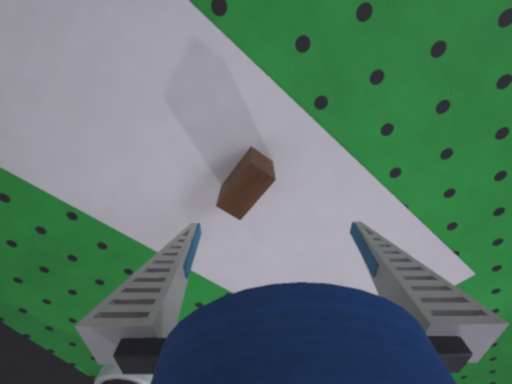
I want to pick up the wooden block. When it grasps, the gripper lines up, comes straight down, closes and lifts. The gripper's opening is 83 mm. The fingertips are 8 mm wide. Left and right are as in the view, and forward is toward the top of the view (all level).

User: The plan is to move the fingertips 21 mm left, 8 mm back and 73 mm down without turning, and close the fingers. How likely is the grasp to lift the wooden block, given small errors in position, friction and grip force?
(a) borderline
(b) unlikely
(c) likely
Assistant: c

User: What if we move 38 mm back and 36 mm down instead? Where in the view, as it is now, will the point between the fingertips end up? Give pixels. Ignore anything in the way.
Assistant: (270, 238)

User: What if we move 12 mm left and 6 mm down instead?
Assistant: (253, 220)

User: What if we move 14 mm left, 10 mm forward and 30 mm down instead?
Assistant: (251, 185)

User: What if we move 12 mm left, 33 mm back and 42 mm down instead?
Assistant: (255, 228)
